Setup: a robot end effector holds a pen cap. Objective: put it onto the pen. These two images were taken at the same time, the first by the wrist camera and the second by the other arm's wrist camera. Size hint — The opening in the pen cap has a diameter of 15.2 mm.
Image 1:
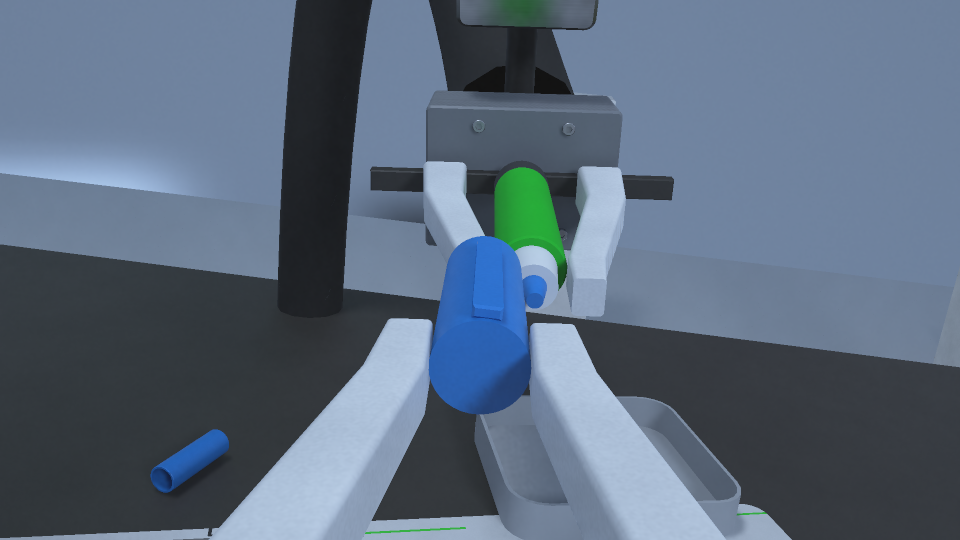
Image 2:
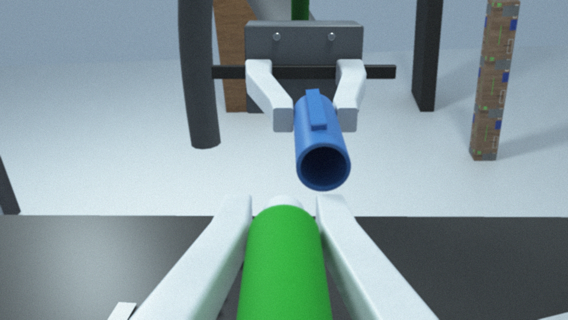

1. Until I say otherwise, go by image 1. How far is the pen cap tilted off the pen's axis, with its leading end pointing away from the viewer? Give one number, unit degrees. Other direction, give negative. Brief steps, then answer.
If it were straight, the pen cap would be seen about 22° from end-on
It's seen about 18° from end-on
Its tail end leans 22 - 18 = 4° toward the viewer, so its leading end points away from the viewer
Answer: 4
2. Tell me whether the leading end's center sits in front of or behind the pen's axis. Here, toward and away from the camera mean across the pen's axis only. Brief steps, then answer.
Image 1: leading end at (483, 271), pen at (534, 300)
Image 2: leading end at (323, 167), pen at (283, 202)
Let g be the gap along the axis, d the offset away from image 1's camera, and s the offset to the right in image 1
s ≈ -12.2 mm
In image 1 it looks -8.4 mm out along the axis: 0.41 g + 0.91 d + 0.07 s = -8.4
In image 2 it looks 11.1 mm out along the axis: 0.44 g - 0.89 d + 0.09 s = 11.1
Solving: g = 5.7 mm, d = -10.9 mm
Answer: In front
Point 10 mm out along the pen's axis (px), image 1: (536, 317)
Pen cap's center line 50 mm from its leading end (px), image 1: (480, 358)
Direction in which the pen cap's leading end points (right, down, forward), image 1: [0.02, -0.31, 0.95]
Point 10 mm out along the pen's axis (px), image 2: (283, 189)
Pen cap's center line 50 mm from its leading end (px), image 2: (314, 116)
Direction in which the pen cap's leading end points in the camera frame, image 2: [0.00, 0.42, -0.91]
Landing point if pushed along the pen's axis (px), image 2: (325, 174)
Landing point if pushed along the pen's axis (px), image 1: (484, 263)
